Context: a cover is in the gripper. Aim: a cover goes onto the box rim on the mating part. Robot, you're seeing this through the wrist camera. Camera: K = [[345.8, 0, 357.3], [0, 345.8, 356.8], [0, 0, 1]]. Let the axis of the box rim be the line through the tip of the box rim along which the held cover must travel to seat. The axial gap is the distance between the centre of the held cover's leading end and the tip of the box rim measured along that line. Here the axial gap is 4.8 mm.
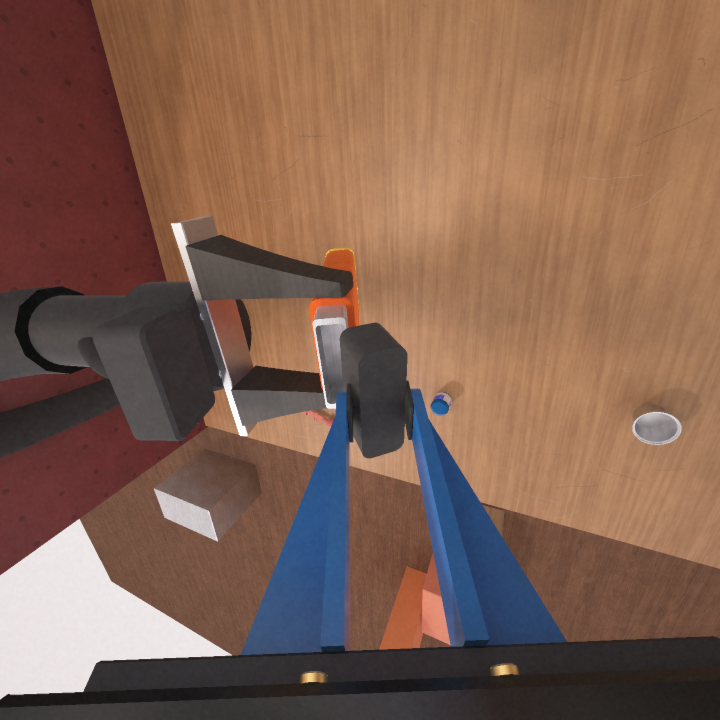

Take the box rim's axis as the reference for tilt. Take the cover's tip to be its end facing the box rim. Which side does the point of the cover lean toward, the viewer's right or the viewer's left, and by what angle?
The viewer's left, 19.4°
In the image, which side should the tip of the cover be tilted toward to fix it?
Right
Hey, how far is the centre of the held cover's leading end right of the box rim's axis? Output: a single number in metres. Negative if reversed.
0.0124
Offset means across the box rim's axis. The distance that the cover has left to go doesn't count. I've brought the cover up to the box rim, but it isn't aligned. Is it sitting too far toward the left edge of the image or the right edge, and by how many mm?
The right edge, 12.4 mm
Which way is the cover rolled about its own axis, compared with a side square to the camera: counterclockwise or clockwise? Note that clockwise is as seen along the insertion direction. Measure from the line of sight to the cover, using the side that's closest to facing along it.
Clockwise
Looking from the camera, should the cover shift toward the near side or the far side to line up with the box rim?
Near side
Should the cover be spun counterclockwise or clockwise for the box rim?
Counterclockwise
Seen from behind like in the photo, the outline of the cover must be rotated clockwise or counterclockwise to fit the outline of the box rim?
counterclockwise
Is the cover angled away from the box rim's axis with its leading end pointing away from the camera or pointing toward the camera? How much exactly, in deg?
Toward, 1.3°
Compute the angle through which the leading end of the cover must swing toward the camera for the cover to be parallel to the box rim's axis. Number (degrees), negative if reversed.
-1.3
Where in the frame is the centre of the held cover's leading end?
(363, 377)
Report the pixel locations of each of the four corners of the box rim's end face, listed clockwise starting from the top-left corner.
(311, 319), (345, 316), (355, 406), (326, 409)
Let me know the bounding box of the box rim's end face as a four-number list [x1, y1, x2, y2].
[311, 316, 355, 409]
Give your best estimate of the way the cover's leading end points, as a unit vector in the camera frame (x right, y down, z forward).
[-0.34, -0.48, 0.81]
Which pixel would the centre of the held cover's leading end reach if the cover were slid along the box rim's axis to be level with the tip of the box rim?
(363, 371)
